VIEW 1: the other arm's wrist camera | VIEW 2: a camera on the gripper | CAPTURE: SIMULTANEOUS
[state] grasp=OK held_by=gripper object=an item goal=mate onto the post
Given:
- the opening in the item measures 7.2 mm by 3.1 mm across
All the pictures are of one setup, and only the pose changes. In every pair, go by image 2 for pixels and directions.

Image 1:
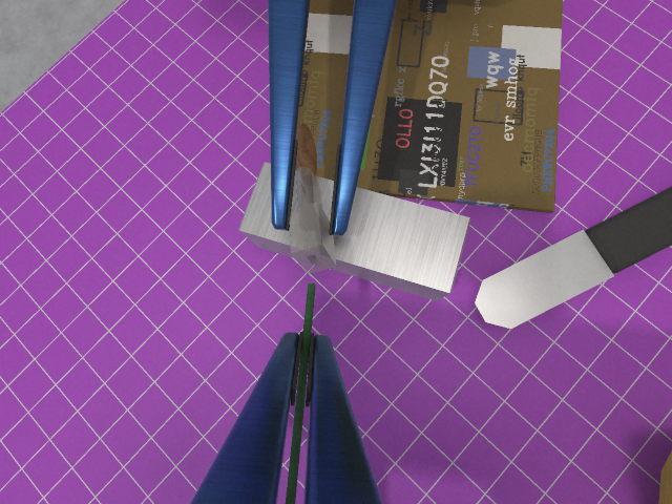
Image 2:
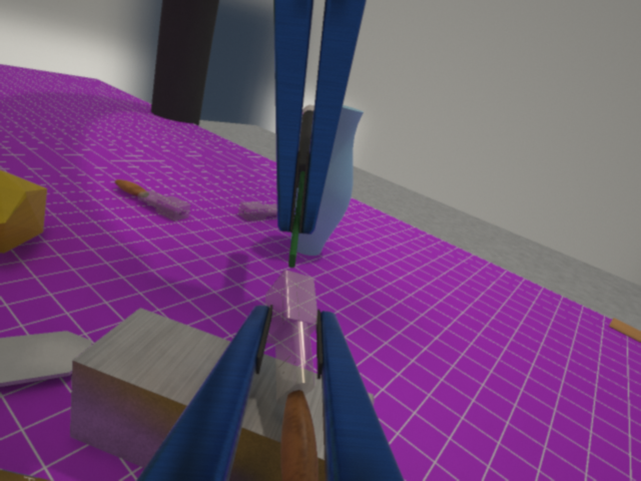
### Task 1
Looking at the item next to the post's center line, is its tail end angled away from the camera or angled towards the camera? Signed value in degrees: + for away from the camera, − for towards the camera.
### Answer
8

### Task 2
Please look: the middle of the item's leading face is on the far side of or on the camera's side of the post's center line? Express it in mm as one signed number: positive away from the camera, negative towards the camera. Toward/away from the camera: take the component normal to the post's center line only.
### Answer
1.9

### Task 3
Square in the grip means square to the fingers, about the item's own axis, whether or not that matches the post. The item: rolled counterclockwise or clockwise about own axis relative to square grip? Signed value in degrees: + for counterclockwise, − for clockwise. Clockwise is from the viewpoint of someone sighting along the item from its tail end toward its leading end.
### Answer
-25

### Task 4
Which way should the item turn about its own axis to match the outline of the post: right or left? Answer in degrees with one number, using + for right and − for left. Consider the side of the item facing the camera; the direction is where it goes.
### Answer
-24

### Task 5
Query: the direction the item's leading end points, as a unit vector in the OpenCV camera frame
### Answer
[-0.10, -0.73, 0.68]

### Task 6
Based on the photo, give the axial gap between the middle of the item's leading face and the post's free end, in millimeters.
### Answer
10.6 mm

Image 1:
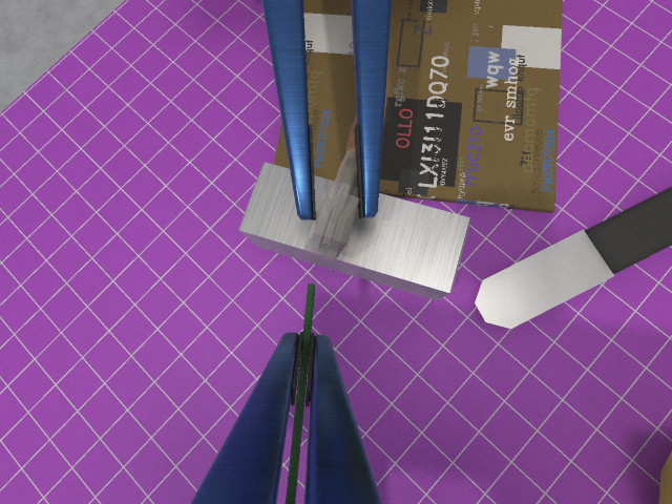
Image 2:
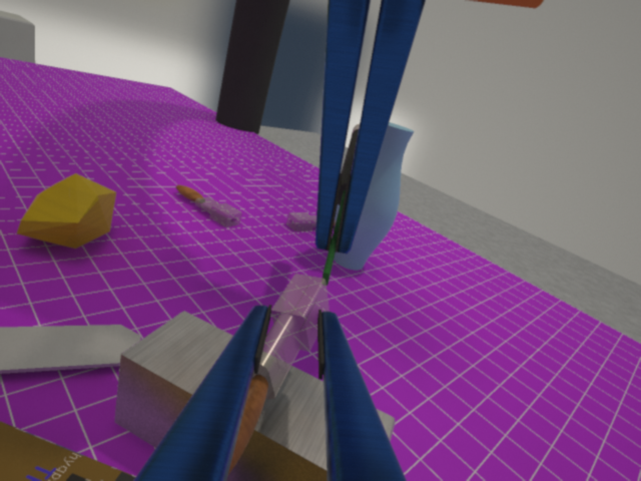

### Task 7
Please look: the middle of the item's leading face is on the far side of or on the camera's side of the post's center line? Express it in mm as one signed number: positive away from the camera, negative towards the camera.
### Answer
-4.1

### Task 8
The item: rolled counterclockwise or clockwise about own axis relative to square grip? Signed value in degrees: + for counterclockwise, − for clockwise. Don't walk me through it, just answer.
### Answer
13

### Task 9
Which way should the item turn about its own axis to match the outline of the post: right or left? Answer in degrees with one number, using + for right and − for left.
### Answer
11

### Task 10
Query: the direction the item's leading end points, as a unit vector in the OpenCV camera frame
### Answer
[0.36, -0.55, 0.76]

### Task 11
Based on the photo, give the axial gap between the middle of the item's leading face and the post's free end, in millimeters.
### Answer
12.2 mm

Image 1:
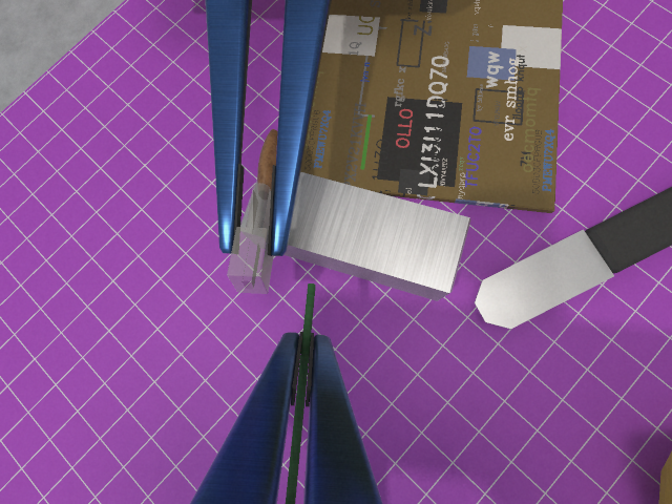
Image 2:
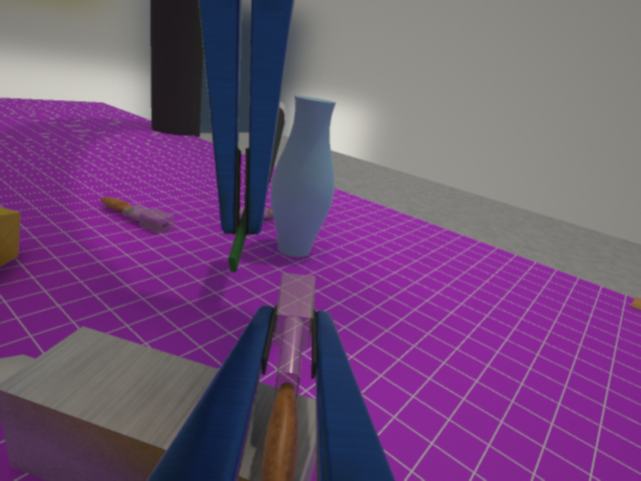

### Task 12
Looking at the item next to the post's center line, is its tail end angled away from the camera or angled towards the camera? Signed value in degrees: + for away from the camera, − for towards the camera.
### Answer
0

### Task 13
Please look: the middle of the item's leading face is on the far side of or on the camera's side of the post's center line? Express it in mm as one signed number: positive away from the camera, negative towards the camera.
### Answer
3.8

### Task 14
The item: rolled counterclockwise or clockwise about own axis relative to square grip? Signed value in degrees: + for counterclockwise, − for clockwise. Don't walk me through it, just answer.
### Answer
-1

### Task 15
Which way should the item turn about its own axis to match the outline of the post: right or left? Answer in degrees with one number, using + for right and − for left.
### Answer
-7

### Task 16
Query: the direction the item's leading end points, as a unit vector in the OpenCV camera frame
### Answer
[0.03, -0.62, 0.78]

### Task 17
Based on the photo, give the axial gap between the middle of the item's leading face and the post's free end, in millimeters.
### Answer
2.3 mm
